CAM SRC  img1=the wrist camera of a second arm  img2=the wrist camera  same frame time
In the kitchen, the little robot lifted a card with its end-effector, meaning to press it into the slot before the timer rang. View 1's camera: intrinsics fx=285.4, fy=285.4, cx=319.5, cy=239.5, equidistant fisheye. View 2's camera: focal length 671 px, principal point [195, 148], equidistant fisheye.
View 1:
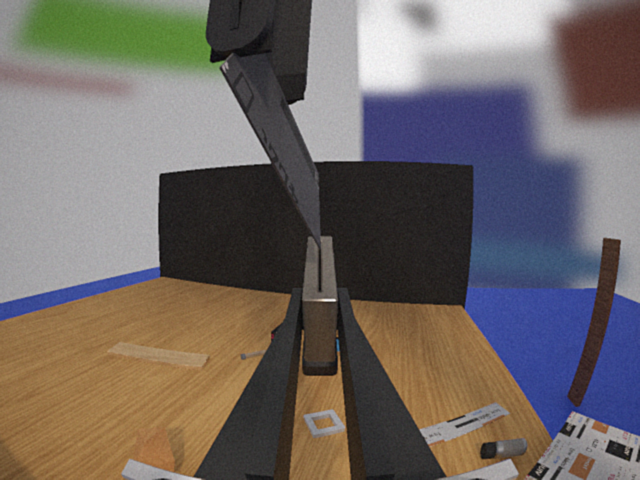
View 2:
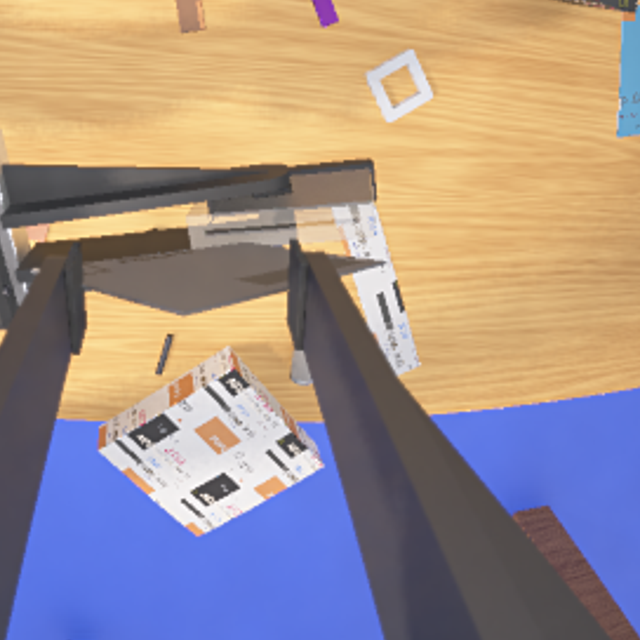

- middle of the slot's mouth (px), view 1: [319, 261]
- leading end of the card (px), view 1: [318, 206]
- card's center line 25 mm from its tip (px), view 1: [301, 169]
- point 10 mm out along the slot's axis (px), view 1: [319, 243]
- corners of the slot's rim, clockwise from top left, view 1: [318, 240], [321, 240], [321, 290], [318, 290]
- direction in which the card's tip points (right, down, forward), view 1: [0.31, 0.58, 0.75]
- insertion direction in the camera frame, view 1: [0.00, 0.92, 0.39]
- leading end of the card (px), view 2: [311, 252]
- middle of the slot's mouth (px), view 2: [279, 227]
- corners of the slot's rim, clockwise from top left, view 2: [207, 231], [353, 219], [353, 223], [208, 234]
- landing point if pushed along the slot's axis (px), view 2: [316, 222]
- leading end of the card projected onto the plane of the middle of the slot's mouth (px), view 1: [318, 250]

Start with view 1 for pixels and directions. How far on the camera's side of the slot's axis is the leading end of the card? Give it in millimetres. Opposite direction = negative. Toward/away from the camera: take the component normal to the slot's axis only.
-13.1

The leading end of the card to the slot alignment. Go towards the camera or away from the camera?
towards

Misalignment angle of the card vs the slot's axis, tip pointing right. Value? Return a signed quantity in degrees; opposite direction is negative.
+18

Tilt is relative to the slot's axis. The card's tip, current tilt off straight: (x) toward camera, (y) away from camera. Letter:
y

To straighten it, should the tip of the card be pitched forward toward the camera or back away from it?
The tip should be pitched forward toward the camera.

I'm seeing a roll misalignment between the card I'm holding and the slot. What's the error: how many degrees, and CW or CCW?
3° CW

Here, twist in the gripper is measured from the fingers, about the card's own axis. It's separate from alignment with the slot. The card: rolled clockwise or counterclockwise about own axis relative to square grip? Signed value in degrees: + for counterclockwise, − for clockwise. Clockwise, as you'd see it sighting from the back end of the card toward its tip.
-4

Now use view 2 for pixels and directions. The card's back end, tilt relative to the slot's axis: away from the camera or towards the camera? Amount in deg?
10 degrees towards

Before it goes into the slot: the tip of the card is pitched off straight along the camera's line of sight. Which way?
Away from the lens
